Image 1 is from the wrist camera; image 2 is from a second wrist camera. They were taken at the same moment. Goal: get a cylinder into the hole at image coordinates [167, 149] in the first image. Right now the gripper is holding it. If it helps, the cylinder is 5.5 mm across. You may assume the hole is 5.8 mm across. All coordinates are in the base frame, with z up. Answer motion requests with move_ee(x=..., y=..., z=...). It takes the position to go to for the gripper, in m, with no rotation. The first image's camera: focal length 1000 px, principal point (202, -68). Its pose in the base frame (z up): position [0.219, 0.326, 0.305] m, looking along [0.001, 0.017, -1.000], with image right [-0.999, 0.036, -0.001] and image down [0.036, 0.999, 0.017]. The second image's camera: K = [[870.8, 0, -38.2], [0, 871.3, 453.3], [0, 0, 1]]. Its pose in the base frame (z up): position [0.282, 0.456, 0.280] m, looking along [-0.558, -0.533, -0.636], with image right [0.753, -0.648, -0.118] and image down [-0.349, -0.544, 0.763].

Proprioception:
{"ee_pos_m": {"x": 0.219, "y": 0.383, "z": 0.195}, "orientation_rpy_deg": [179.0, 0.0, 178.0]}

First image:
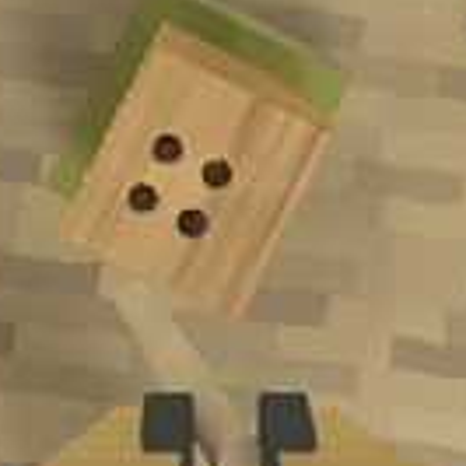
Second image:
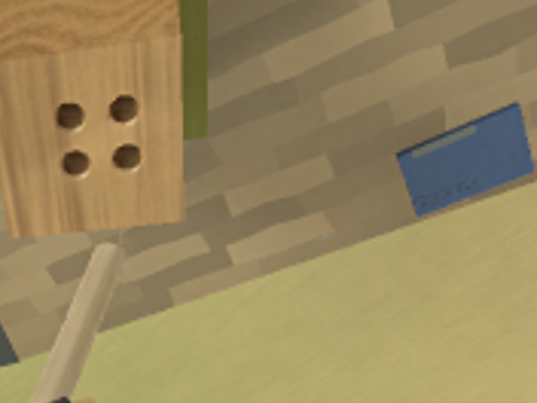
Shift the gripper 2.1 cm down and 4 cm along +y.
move_ee(x=0.219, y=0.423, z=0.174)
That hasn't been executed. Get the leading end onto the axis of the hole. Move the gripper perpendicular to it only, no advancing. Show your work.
Now at {"x": 0.219, "y": 0.383, "z": 0.195}
Move by {"x": -0.003, "y": -0.011, "z": 0.000}
x: 0.219 - 0.003 = 0.216
y: 0.383 - 0.011 = 0.372
z: 0.195 + 0.000 = 0.195
Answer: move_ee(x=0.216, y=0.372, z=0.195)
